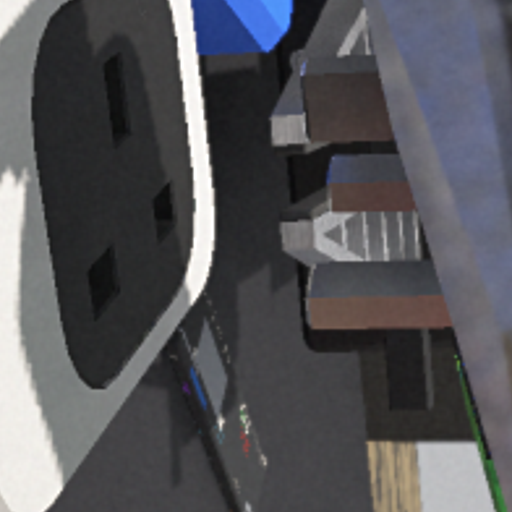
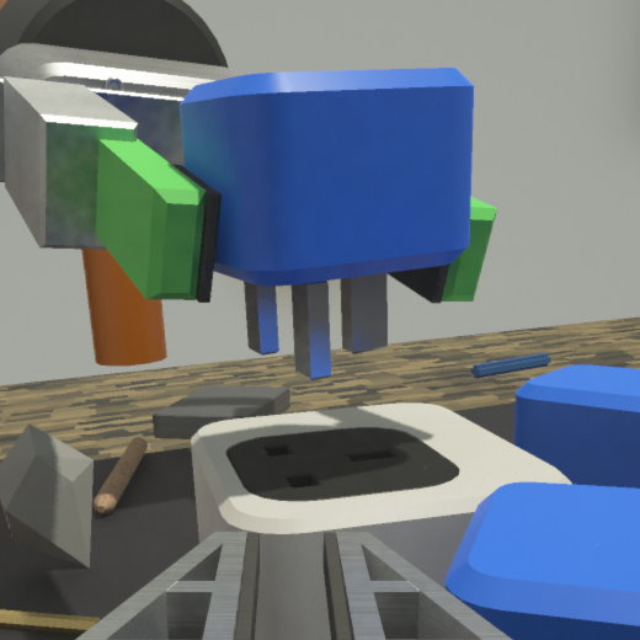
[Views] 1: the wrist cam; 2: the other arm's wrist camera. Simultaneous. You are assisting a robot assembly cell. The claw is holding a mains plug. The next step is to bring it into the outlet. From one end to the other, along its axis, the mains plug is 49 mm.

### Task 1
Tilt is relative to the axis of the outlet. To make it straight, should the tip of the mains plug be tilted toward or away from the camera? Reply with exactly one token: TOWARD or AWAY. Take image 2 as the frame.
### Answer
TOWARD

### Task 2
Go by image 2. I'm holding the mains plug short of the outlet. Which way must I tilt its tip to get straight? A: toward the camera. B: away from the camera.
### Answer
A
